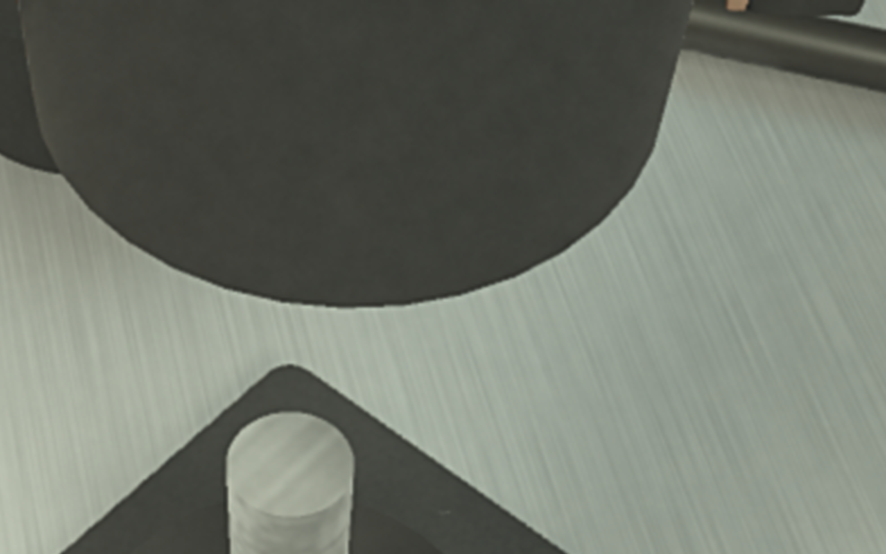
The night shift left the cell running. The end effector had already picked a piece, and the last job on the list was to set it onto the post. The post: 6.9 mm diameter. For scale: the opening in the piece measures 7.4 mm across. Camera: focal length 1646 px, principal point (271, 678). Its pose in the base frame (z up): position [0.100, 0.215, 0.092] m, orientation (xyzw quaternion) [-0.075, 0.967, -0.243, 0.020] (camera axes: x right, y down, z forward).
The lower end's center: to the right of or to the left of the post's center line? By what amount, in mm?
Right, 2.2 mm
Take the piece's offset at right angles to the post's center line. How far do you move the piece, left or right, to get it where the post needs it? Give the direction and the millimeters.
2.2 mm left
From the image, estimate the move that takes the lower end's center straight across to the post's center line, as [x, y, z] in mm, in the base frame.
[1.4, 6.6, 0.0]
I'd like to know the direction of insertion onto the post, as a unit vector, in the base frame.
[0.00, 0.00, -1.00]
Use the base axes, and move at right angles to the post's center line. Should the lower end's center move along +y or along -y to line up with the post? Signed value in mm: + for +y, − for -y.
6.6
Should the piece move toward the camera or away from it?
toward
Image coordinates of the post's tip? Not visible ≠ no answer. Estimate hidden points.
(290, 463)
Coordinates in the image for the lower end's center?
(348, 69)
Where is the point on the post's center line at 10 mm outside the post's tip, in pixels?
(292, 342)
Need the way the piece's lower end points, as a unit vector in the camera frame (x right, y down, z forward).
[0.00, 0.47, 0.88]
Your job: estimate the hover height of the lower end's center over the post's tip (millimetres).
21.0 mm
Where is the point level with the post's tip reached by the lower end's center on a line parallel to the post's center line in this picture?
(333, 370)
